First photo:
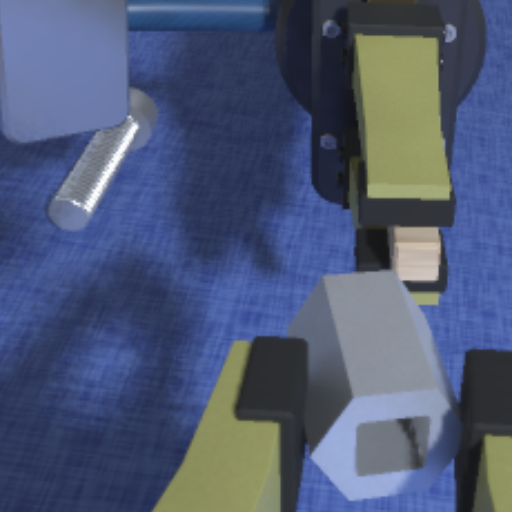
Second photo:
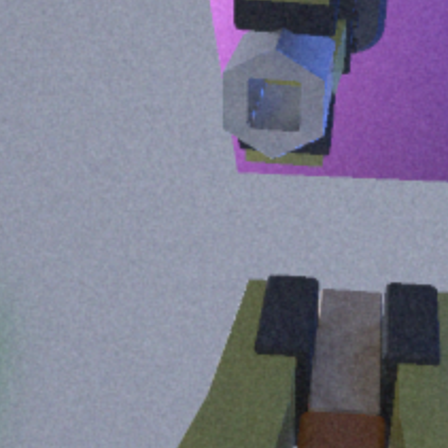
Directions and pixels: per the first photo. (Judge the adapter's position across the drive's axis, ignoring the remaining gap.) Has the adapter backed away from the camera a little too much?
No
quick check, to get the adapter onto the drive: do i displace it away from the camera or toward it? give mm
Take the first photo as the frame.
away from the camera, 18 mm
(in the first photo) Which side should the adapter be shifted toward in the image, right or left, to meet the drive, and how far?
Right, 11 mm
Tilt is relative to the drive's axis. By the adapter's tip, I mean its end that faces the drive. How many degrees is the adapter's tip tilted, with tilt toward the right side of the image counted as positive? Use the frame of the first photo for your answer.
-9°
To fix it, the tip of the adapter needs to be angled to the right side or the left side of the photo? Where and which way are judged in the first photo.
It needs to be angled to the right side.
